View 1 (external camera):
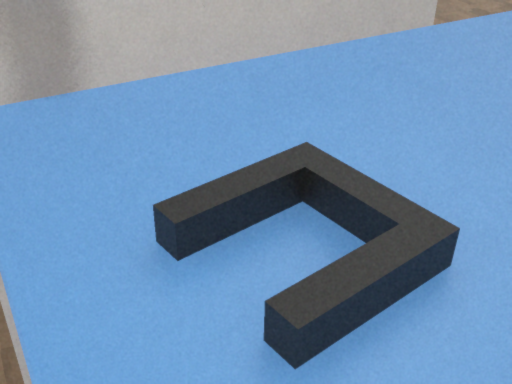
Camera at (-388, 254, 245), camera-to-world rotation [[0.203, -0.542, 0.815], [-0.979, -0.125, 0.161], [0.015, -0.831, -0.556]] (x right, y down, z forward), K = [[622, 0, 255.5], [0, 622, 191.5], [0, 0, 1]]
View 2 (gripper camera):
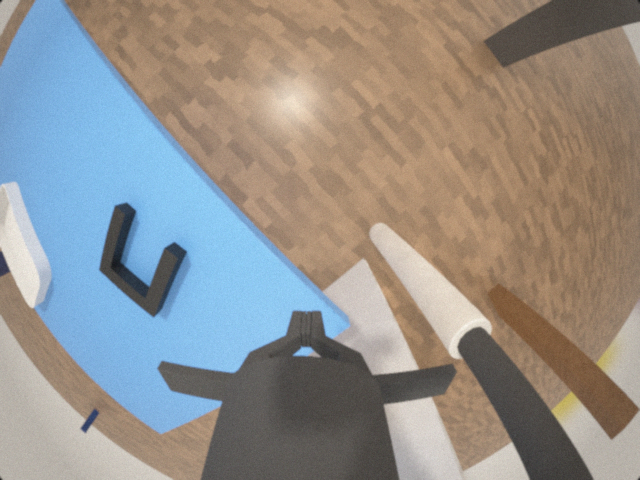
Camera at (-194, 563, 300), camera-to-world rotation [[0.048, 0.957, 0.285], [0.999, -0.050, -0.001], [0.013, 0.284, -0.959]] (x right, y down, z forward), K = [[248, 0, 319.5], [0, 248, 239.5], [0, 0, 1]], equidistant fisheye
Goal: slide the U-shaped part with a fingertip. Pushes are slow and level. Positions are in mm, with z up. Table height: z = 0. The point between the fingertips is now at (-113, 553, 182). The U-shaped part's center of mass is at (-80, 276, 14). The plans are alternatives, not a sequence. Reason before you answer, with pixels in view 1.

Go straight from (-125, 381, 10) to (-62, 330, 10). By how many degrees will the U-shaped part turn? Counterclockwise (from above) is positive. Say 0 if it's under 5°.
Center of mass: (316, 227)
Path: (129, 255) to (238, 206)
Looking along the push, its line passes 53 mm left of the center of mass.
Pushing on the left turns it clockwise.
Answer: -24

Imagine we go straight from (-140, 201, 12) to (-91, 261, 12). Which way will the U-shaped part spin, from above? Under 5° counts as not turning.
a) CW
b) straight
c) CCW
Center of mass: (316, 227)
Path: (446, 318) to (339, 244)
The line of the push goes through the center of mass.
That leaves almost no lever to turn it.
Answer: b

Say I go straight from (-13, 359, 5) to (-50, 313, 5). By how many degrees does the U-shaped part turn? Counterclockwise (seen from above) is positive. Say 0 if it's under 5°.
Center of mass: (316, 227)
Path: (214, 167) to (267, 205)
The line of the push goes through the center of mass.
That leaves almost no lever to turn it.
Answer: 0
